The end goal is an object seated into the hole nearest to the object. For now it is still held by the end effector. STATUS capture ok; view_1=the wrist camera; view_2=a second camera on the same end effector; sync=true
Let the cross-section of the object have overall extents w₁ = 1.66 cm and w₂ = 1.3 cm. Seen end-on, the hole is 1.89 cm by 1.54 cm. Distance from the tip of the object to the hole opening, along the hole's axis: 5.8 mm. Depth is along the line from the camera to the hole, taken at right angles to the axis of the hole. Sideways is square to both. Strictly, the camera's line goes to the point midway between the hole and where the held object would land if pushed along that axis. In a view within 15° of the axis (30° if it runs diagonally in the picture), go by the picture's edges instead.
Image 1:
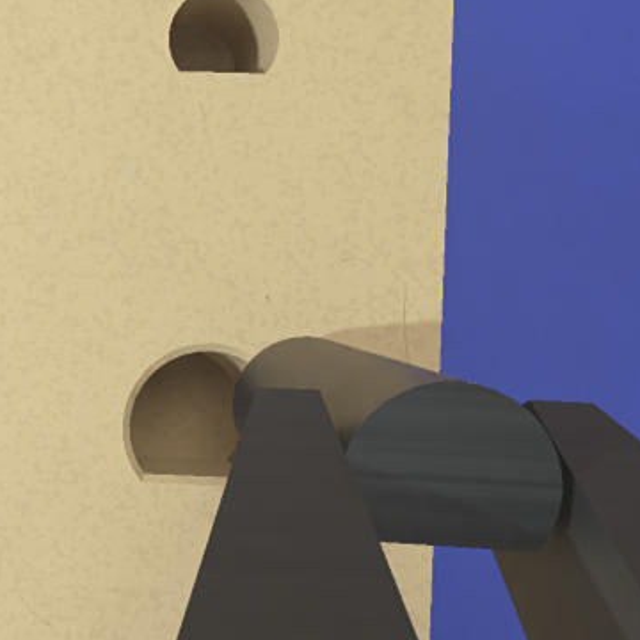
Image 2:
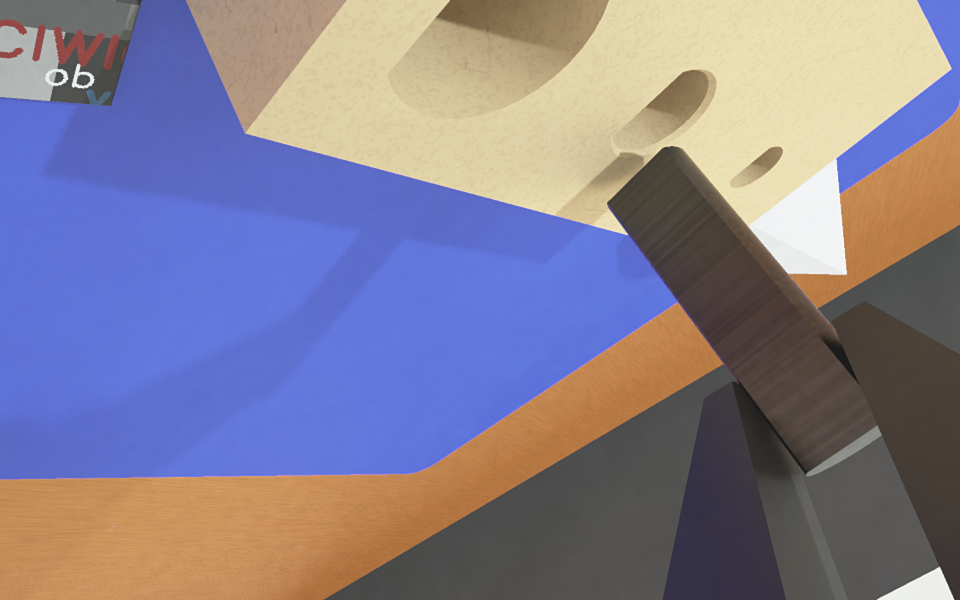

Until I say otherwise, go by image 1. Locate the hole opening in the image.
(209, 428)
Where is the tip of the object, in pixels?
(305, 406)
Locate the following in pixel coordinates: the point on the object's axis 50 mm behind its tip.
(428, 474)
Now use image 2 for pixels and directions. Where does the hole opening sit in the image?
(663, 115)
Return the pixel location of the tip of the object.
(647, 181)
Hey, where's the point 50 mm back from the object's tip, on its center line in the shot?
(828, 411)
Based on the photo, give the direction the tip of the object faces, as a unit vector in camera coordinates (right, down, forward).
[-0.45, -0.76, 0.47]
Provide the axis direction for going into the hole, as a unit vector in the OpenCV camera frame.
[-0.44, -0.81, 0.40]
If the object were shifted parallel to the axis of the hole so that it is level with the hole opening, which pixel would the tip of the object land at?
(630, 157)
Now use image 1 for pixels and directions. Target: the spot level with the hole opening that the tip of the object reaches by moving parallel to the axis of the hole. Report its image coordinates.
(292, 403)
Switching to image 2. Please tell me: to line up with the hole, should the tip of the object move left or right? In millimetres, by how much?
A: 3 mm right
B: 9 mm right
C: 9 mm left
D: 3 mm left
B
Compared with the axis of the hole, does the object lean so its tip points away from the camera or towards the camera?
Away
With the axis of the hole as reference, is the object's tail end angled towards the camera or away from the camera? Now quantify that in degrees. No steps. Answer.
Towards, 3.8°
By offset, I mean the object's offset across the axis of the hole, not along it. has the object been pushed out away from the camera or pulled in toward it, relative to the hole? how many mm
pushed out away from the camera, 6 mm
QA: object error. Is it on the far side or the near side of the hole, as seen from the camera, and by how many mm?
Far side, 6 mm
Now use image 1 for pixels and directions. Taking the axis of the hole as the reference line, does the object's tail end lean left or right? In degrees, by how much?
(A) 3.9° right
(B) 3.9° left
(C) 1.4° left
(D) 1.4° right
B
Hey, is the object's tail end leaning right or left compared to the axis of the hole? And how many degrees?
Left, 3.9°
